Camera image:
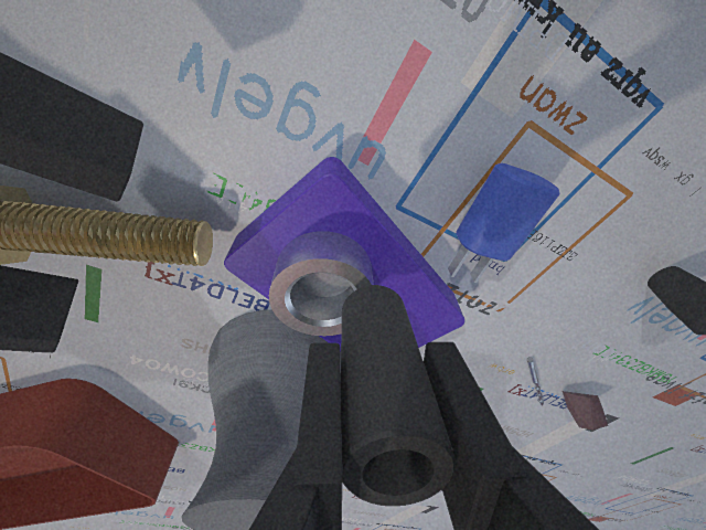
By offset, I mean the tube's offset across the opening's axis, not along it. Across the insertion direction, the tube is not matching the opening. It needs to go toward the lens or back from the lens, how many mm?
Toward the lens, 2 mm.
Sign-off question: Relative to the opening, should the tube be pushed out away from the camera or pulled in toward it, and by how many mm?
In toward the camera, 2 mm
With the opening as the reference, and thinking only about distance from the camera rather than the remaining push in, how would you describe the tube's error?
Further from the camera than the target
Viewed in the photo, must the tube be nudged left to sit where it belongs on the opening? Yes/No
Yes
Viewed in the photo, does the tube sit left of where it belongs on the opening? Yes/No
No
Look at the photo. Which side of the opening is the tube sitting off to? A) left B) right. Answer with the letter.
B
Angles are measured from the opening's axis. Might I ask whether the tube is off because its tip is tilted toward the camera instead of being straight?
No
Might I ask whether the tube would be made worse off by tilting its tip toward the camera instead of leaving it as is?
No
